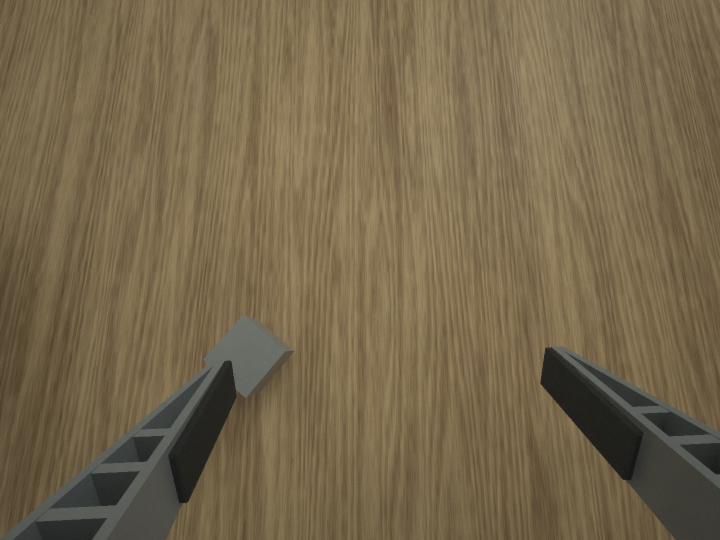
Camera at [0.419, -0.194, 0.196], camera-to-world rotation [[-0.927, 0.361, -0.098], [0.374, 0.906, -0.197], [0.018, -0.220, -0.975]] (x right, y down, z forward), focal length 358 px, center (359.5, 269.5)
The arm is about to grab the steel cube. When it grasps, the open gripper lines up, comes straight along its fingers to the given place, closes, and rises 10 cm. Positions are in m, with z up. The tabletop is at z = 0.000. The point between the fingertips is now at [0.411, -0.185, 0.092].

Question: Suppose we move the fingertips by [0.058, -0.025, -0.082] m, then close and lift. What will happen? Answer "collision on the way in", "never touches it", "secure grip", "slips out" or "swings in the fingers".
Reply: secure grip
